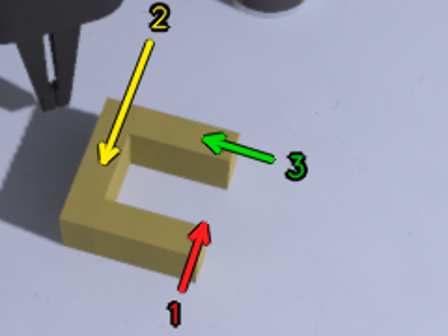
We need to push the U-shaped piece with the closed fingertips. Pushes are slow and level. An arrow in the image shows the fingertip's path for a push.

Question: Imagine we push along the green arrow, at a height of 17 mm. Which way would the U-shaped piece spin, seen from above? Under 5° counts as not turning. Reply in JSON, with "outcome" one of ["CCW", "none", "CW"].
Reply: {"outcome": "CCW"}
